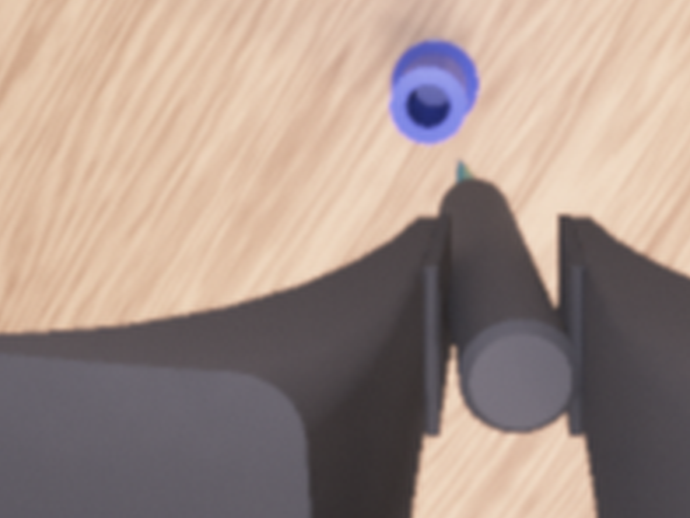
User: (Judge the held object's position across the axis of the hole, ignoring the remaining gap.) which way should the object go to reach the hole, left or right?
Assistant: left
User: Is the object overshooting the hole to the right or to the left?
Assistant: right
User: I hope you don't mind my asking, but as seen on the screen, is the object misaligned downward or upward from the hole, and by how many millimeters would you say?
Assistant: Downward, 8 mm
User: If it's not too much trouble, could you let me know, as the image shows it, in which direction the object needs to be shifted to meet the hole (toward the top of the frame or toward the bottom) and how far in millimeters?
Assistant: Toward the top of the frame, 8 mm
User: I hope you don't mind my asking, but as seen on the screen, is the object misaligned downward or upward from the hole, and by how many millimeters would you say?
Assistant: Downward, 8 mm
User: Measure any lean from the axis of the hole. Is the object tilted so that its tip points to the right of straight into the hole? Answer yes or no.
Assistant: no
